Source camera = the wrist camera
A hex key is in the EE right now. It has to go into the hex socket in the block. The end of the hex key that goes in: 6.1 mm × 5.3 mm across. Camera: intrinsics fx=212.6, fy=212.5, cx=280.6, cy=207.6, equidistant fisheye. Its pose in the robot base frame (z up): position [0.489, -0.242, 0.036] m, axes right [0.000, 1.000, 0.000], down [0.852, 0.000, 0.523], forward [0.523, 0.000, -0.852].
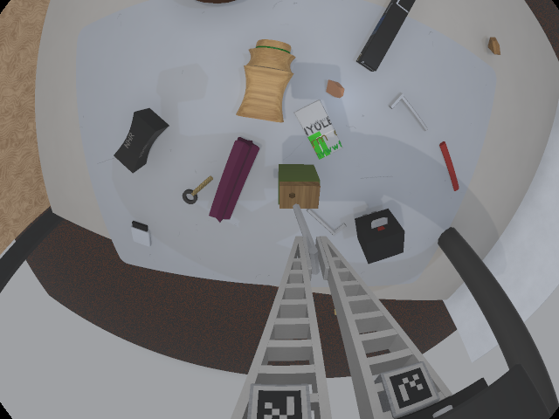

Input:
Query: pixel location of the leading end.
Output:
(295, 206)
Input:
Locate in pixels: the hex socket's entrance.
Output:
(292, 195)
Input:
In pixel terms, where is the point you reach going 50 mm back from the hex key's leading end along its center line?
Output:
(312, 249)
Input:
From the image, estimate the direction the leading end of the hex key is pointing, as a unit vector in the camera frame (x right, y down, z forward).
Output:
[-0.15, -0.56, 0.82]
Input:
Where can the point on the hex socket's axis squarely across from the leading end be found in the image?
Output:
(293, 206)
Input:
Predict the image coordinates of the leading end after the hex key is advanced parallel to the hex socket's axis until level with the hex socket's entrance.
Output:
(294, 195)
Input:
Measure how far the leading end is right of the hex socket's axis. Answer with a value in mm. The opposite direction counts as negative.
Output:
2.2
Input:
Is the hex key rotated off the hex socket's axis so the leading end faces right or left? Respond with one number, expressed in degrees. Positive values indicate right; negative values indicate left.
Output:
-8.3
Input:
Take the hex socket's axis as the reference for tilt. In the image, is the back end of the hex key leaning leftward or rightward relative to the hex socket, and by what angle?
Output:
Rightward, 8.3°
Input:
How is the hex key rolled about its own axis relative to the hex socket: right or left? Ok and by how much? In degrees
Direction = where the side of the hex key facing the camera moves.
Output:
Unclear from this view: probably between 32.0° left and 7.0° right. I'd look again from closer, or from another side.
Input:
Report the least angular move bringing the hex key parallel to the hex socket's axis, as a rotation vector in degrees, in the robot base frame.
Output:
[9, -3, 0]
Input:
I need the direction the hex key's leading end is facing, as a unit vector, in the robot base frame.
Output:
[-0.05, -0.15, -0.99]
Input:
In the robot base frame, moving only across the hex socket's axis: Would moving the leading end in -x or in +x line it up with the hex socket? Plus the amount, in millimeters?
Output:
0.0 mm
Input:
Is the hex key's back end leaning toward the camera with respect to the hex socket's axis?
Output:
No
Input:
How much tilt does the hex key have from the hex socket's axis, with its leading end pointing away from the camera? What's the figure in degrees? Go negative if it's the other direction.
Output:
-3.7
